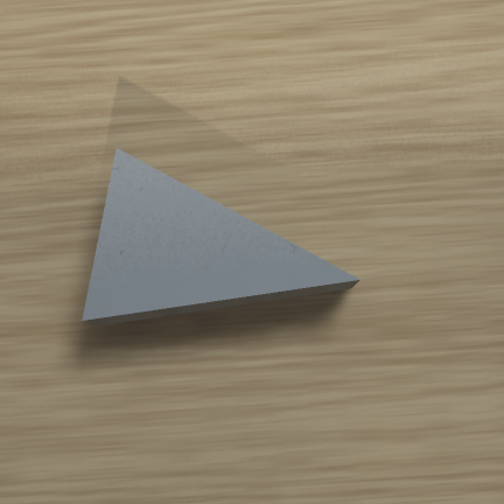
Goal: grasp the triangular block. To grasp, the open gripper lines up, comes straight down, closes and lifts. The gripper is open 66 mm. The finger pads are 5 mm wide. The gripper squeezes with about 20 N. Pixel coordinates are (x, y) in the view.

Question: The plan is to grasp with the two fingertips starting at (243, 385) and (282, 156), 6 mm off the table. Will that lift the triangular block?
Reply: Yes.
